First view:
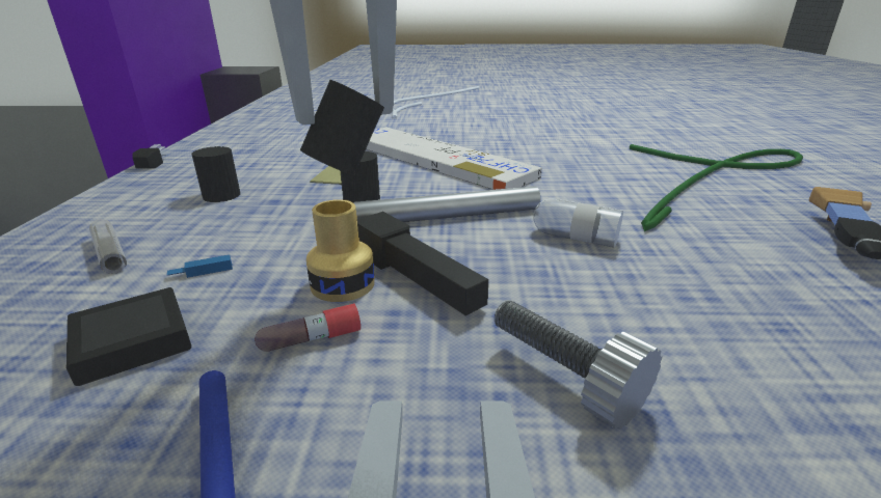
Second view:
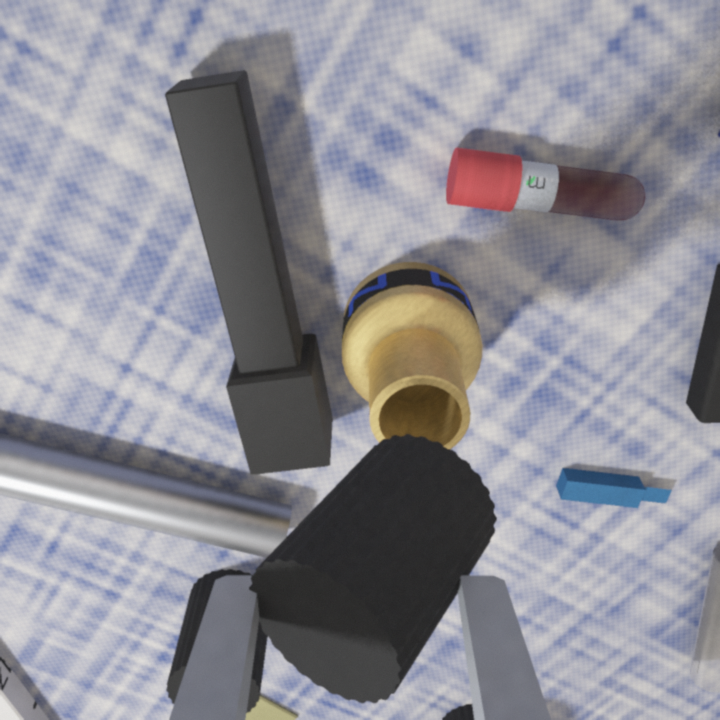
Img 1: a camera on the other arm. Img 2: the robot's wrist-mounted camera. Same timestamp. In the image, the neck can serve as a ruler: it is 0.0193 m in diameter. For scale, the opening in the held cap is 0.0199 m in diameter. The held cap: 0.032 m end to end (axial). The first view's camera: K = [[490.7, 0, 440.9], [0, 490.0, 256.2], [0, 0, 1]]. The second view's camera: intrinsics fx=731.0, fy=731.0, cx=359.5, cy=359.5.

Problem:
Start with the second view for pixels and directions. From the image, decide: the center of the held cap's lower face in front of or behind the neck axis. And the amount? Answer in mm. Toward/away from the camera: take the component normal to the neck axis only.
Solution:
1.9 mm behind
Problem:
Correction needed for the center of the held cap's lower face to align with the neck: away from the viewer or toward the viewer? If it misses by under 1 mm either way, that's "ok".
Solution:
toward
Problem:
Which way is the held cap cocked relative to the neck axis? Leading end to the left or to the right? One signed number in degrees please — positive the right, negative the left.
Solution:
+31
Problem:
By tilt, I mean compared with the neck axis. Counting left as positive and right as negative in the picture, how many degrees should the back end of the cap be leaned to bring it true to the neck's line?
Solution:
-31°
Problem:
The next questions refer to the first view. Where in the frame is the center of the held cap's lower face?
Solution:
(327,162)
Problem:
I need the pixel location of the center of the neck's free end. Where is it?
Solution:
(333,207)
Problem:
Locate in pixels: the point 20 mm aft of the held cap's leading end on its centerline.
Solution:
(346,119)
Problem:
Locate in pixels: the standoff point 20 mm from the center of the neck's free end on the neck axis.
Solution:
(328,164)
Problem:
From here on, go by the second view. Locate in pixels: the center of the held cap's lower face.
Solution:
(427,497)
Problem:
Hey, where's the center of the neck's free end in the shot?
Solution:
(420,419)
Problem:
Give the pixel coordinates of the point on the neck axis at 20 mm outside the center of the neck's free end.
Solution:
(428,488)
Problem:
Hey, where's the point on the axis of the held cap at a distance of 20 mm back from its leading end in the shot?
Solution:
(365,576)
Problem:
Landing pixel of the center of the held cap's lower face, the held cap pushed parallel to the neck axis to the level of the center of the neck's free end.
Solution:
(418,428)
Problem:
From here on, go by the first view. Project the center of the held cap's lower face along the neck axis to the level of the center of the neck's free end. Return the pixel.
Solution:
(332,205)
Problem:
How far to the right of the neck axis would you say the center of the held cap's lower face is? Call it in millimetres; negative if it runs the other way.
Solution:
-0.4
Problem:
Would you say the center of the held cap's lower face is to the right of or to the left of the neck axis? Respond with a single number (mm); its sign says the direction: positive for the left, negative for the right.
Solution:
+0.4
